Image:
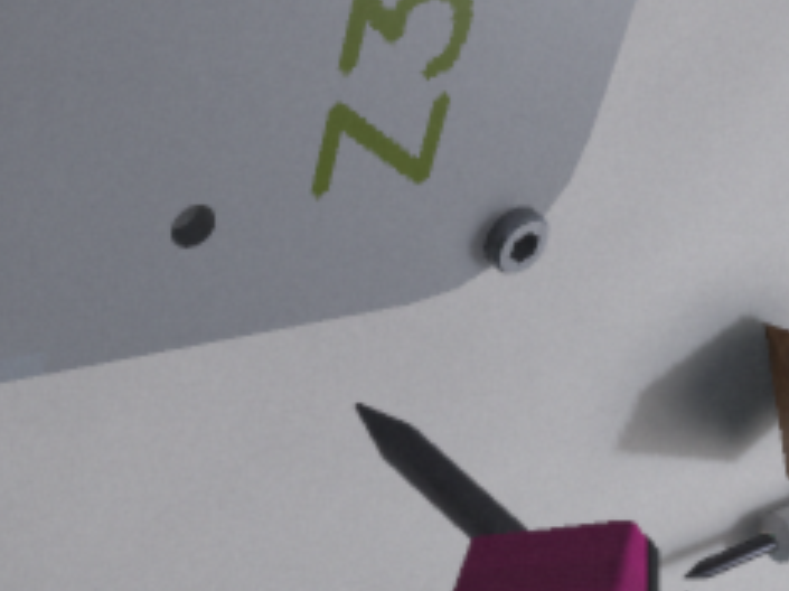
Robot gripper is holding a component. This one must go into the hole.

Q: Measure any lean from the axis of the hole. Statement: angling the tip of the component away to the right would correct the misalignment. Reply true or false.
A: true
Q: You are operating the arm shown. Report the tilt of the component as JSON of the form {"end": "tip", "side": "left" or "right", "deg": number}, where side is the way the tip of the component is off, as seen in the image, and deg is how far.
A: {"end": "tip", "side": "left", "deg": 4.8}
